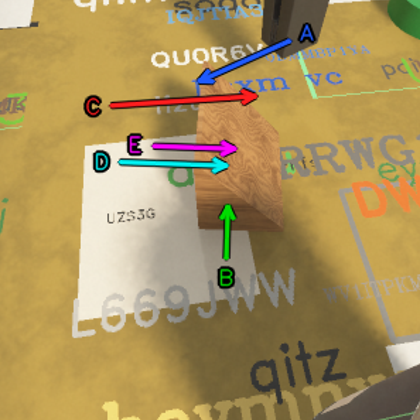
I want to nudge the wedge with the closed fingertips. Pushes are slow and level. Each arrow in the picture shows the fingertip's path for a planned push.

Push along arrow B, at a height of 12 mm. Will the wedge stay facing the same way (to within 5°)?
Yes.
